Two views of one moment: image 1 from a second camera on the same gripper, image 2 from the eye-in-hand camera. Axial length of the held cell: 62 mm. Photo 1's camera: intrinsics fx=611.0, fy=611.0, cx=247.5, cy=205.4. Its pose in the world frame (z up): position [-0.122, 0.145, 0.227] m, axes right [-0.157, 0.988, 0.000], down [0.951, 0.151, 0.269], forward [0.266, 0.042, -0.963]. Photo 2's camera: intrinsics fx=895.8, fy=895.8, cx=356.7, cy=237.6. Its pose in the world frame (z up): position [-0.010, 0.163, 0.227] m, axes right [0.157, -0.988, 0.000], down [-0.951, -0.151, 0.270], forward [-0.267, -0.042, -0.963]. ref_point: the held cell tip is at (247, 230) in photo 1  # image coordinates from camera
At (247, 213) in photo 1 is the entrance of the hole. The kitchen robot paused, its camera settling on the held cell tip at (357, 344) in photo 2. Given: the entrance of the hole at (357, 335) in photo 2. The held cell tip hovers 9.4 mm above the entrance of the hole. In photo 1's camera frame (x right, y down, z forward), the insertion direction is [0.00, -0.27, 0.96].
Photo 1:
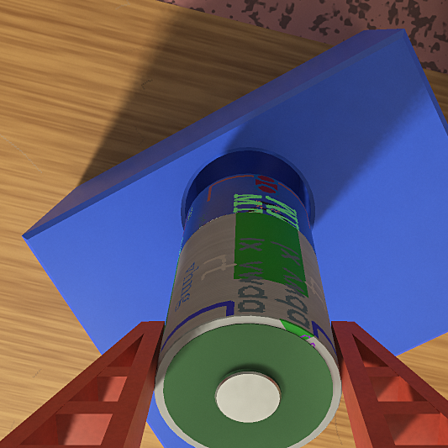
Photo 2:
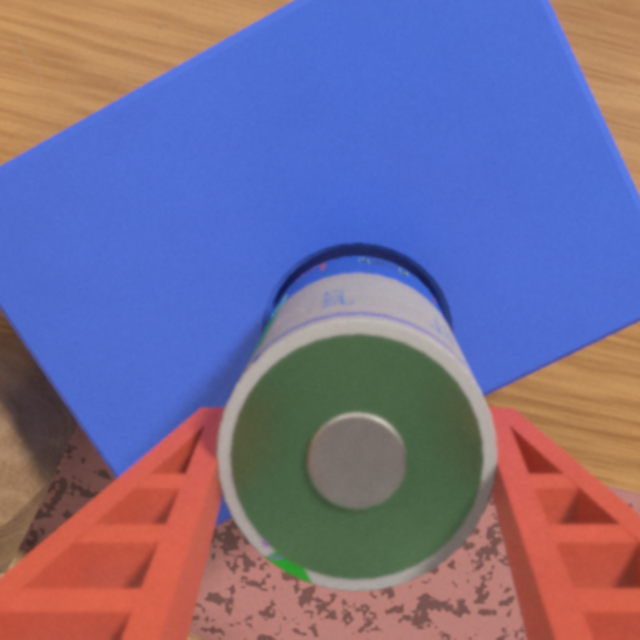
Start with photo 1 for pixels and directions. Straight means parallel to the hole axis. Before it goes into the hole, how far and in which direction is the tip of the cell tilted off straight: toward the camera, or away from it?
10° toward the camera
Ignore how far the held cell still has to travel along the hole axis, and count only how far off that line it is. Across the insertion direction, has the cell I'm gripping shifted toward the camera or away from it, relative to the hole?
It has shifted away from the camera.
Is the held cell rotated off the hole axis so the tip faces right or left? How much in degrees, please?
0°
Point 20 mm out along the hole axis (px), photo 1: (247, 236)
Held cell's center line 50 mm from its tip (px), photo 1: (247, 352)
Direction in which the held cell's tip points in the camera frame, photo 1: [0.00, -0.43, 0.90]
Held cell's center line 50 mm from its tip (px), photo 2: (357, 429)
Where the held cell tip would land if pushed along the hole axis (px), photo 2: (357, 325)
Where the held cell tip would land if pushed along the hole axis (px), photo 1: (247, 220)
